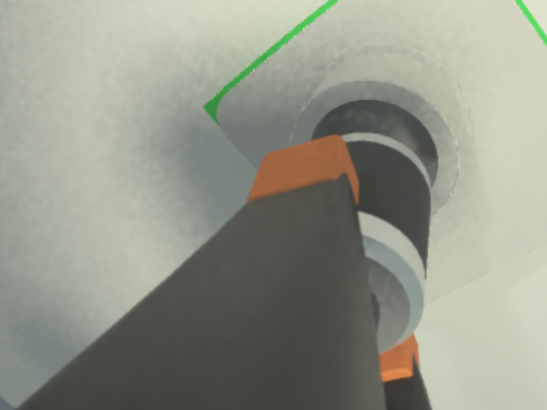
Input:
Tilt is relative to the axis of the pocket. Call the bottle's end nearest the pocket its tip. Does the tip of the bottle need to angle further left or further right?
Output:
Further right
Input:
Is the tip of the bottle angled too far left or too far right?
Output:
Too far left
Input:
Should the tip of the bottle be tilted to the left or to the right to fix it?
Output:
The tip should be tilted to the right.
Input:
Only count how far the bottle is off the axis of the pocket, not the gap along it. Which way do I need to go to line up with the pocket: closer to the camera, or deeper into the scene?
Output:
Deeper into the scene.
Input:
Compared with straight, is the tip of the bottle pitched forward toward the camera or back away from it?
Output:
The tip is pitched back away from the camera.
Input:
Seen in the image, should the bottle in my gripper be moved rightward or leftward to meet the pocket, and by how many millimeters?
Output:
Leftward, 1.1 mm
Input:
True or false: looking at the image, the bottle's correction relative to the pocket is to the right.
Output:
False
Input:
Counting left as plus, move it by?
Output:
1.1 mm
